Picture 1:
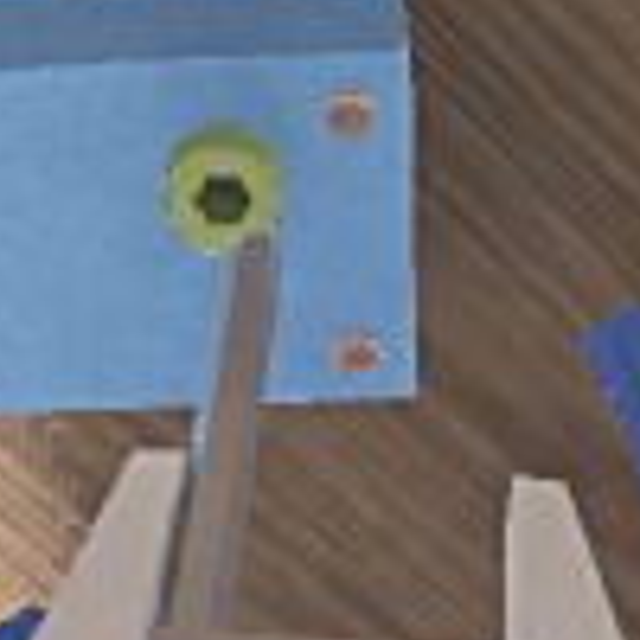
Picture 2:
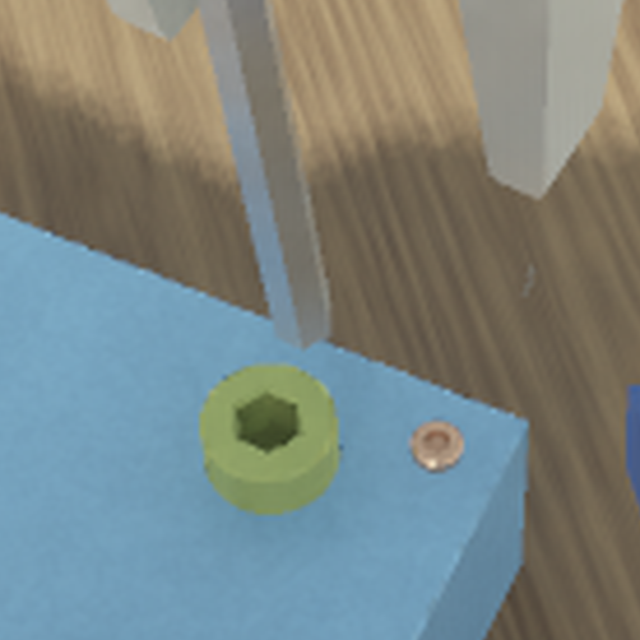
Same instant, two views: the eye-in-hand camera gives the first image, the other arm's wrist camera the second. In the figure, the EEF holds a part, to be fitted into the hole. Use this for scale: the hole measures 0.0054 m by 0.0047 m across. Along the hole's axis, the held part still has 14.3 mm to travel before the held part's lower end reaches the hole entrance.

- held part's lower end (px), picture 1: [257, 253]
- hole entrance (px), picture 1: [223, 201]
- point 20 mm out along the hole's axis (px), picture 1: [214, 295]
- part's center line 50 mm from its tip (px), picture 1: [195, 601]
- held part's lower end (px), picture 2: [304, 325]
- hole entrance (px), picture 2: [267, 419]
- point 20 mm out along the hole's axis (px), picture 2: [250, 276]
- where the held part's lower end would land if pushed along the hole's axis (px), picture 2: [313, 424]
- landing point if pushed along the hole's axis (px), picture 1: [260, 188]
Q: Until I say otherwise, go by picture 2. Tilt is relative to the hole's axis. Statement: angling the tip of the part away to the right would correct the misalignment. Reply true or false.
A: false
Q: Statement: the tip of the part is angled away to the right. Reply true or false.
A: true
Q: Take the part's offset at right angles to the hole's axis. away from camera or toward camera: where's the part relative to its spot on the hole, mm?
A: toward camera, 0.9 mm
